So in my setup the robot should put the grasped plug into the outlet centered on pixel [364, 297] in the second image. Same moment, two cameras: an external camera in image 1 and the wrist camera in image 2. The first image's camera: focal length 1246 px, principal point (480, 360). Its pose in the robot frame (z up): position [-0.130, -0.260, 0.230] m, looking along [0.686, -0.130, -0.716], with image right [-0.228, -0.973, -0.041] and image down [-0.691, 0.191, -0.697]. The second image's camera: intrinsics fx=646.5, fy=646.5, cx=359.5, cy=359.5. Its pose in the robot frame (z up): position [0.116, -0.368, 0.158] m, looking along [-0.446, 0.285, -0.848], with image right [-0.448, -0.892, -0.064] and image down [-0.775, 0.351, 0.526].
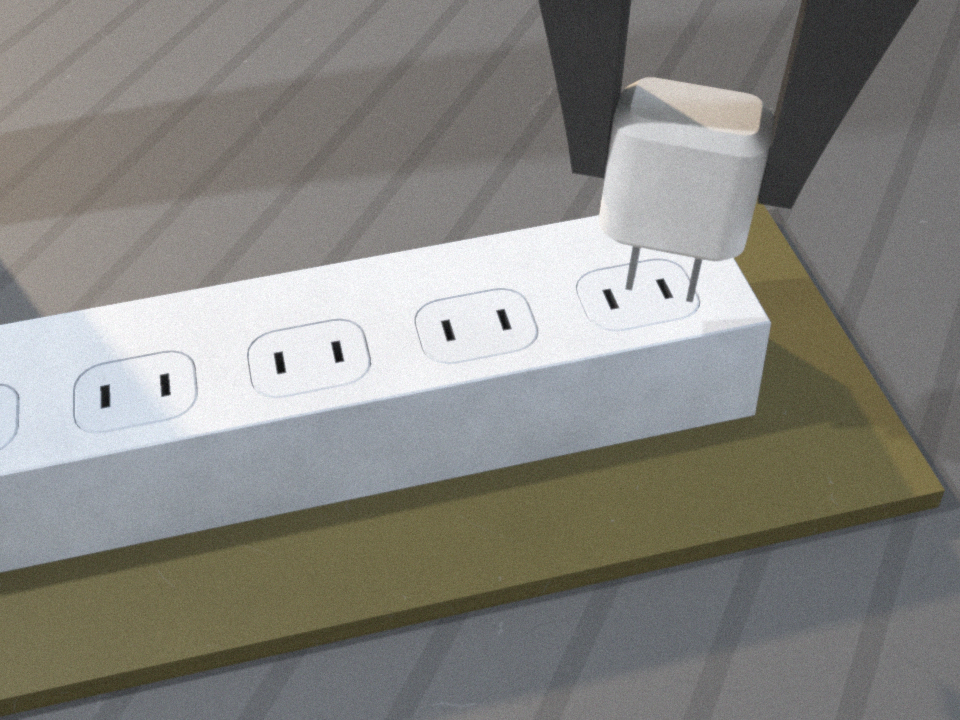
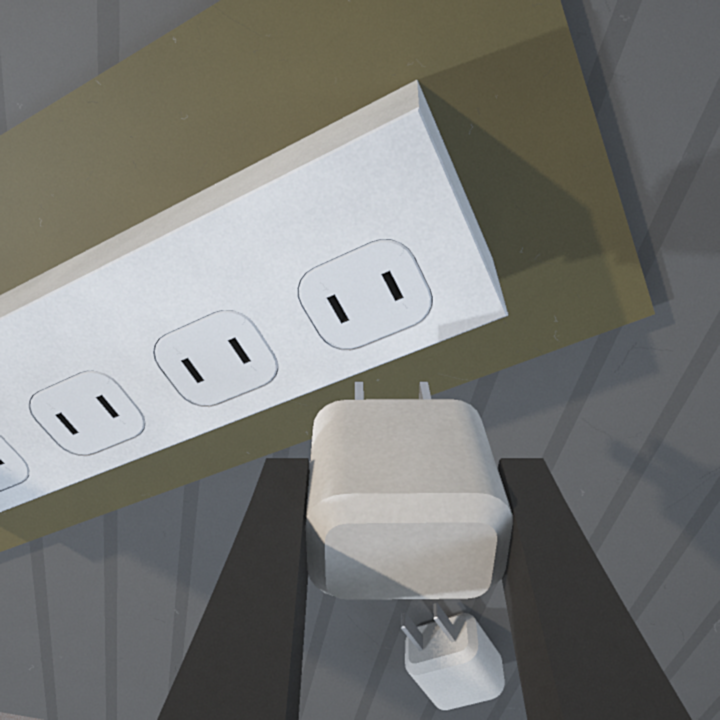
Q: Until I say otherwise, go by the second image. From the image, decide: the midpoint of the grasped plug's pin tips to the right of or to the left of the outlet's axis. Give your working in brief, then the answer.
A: Leading end at (390, 394), outlet at (364, 297)
Gap along the axis ≈ 15.2 mm
Pushed straight in, it lands at (392, 354)
Its miss has a component of 32.0 px right
Scale that way ≈ 4.68 px/mm
Offset = 32.0 / 4.68 = 6.8 mm
So: Right
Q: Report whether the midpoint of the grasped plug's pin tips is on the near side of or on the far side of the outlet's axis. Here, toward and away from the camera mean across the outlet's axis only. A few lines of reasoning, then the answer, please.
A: The second image: leading end at (390, 394), outlet at (364, 297)
The first image: leading end at (660, 287), outlet at (637, 293)
Let g be the gap along the axis, d the offset away from the second image's camera, and s the offset to the right in the second image
s ≈ 6.8 mm
In the second image it looks 18.4 mm out along the axis: 0.45 g + 0.89 d - 0.05 s = 18.4
In the first image it looks 1.5 mm out along the axis: 0.74 g - 0.67 d - 0.11 s = 1.5
Solving: g = 15.2 mm, d = 13.4 mm
So: Far side
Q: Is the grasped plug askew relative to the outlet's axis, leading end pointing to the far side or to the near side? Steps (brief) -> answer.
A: Leading end at (390, 394)
30 mm back along its center line: (402, 494)
If it were straight, that would be at (386, 501)
The difference has a component of 8.1 px to the near side
At about 4.65 px/mm, that's 8.1 / 4.65 = 1.7 mm
Its back end leans asin(1.7 / 30) = 3° that way, so its leading end points to the far side
So: Far side
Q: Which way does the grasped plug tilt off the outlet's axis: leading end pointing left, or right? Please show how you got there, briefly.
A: Leading end at (390, 394)
30 mm back along its center line: (402, 494)
If it were straight, that would be at (386, 501)
The difference has a component of 14.9 px right
At about 6.3 px/mm, that's 14.9 / 6.3 = 2.4 mm
Its back end leans asin(2.4 / 30) = 5° that way, so its leading end points left
So: Left
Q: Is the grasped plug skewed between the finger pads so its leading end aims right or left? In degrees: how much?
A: 1° left
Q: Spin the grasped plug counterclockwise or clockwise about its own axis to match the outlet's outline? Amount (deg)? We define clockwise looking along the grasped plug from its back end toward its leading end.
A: 27° counterclockwise
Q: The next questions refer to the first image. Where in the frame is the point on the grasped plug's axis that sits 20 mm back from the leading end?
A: (675, 211)
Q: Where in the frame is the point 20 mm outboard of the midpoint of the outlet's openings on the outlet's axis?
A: (642, 225)
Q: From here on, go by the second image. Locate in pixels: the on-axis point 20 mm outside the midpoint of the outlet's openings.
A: (358, 346)
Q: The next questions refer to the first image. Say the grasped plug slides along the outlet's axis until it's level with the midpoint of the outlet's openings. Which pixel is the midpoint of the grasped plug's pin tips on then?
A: (656, 339)
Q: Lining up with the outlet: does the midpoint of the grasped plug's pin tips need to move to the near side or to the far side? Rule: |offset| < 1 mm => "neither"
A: Far side
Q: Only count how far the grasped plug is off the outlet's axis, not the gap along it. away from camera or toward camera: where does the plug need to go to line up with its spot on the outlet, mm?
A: away from camera, 14.2 mm
